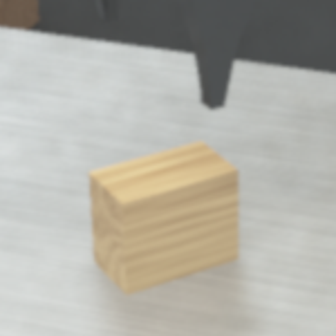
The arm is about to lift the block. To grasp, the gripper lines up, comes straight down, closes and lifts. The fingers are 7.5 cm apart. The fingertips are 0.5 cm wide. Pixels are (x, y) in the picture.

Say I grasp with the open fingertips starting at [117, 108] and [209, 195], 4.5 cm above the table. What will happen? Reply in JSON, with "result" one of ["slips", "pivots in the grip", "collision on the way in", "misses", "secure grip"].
{"result": "misses"}
